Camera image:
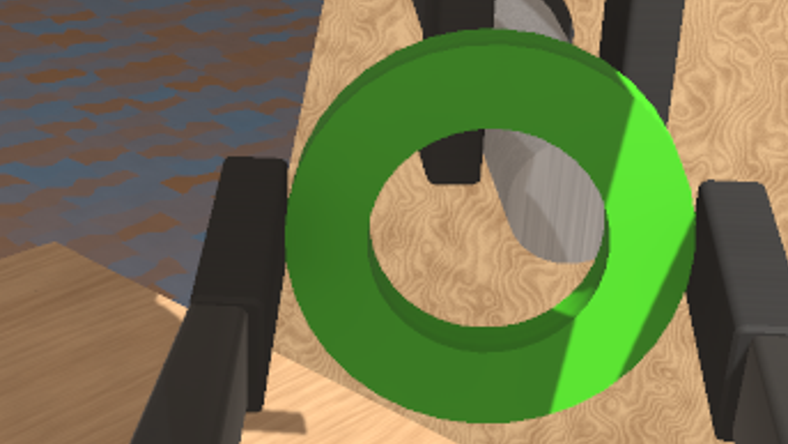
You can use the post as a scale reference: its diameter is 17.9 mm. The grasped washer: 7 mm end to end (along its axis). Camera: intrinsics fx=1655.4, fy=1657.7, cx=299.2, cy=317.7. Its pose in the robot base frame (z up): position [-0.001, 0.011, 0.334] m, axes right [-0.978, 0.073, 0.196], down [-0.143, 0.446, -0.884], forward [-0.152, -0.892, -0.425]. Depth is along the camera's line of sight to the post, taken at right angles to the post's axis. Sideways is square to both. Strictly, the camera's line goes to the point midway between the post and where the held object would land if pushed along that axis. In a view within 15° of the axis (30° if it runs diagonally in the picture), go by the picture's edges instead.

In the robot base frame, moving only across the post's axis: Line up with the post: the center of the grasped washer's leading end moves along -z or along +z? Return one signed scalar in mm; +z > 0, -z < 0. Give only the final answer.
-3

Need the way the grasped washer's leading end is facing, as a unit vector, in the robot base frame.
[-0.15, -0.99, 0.00]

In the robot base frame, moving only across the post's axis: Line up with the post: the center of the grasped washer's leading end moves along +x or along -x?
-x

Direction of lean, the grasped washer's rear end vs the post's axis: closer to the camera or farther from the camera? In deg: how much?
8 degrees closer

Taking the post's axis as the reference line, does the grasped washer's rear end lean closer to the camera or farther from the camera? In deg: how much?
8 degrees closer

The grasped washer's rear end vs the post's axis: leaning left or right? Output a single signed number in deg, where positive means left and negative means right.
5

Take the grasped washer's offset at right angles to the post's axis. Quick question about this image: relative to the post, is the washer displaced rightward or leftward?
It's displaced leftward.

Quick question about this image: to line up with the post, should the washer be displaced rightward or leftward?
It should be displaced rightward.

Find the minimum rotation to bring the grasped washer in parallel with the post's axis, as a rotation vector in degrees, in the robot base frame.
[-4, 1, 9]

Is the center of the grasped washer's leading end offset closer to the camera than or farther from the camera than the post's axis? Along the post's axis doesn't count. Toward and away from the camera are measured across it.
Closer

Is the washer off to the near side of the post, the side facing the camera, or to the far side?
near

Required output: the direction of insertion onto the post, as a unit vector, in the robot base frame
[0.00, -1.00, 0.07]
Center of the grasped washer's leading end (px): (486, 221)
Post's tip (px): (575, 202)
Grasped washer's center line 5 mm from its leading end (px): (487, 237)
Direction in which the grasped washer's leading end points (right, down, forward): [0.08, -0.42, 0.90]
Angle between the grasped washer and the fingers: 9 degrees
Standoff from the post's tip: 16 mm
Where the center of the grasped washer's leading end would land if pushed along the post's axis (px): (466, 165)
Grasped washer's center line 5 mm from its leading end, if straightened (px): (493, 241)
